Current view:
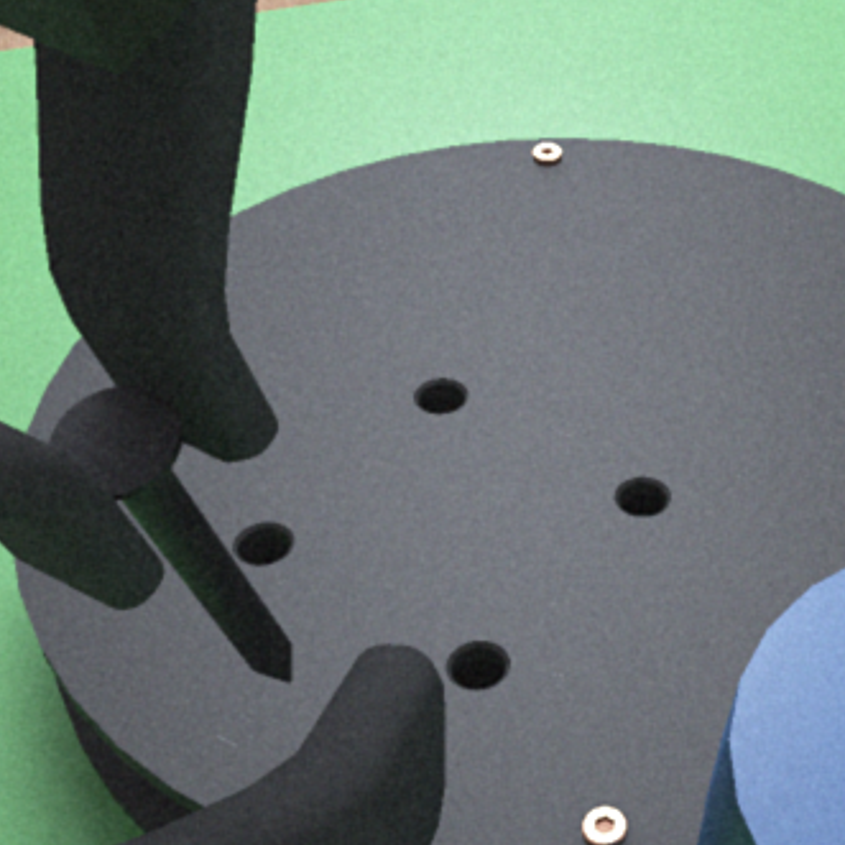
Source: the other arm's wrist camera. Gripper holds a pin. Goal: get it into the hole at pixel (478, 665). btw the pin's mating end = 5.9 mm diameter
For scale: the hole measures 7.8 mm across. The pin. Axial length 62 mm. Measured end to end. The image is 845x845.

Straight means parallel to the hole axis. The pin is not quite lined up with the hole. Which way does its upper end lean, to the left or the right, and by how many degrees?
To the left, 9°
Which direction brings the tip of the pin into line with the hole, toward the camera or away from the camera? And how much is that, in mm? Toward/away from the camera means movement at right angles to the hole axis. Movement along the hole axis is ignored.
3.8 mm away
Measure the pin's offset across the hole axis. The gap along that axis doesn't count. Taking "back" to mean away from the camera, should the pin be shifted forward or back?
back
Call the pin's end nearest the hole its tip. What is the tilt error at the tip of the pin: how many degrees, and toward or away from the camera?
13° away from the camera
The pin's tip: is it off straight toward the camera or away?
Away, by 13°.
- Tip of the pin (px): x=289, y=680
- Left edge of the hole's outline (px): x=451, y=670
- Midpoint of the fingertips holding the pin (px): x=152, y=491
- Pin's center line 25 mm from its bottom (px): x=230, y=599
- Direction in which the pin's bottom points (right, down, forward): [0.02, 0.51, 0.86]
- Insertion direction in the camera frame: [-0.07, 0.71, 0.70]
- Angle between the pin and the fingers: 0 deg
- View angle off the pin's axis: 29 deg
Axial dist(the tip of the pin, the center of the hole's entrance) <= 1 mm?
No
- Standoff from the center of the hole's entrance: 9.3 mm
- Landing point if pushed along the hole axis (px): x=299, y=721
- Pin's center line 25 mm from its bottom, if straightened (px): x=259, y=554
